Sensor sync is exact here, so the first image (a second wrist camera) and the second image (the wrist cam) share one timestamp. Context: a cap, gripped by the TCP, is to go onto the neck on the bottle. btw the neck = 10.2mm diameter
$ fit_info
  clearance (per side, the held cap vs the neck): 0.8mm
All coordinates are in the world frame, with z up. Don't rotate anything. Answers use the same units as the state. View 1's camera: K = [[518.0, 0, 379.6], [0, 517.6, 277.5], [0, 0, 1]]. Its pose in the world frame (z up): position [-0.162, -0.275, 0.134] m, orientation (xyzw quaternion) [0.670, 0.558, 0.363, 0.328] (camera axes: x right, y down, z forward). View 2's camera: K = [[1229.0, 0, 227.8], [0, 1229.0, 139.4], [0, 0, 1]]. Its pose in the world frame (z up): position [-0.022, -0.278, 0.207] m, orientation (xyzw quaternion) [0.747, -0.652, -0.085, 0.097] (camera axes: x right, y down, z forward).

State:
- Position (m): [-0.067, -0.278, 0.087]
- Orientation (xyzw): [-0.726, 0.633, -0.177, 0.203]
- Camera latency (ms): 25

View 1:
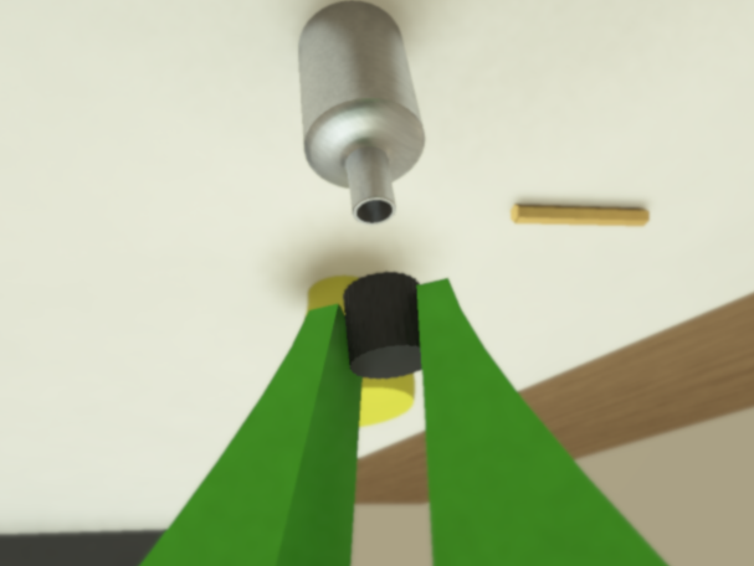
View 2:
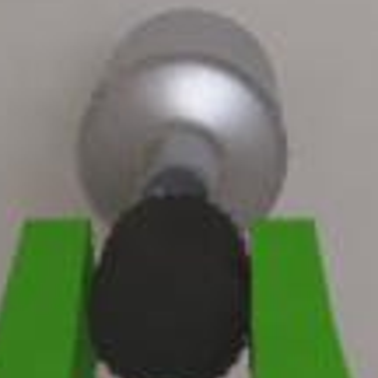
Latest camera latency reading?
25 ms

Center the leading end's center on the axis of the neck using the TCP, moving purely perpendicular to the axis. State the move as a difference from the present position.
[0.000, 0.001, 0.000]

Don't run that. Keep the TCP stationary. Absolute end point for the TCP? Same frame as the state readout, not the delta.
[-0.067, -0.278, 0.087]
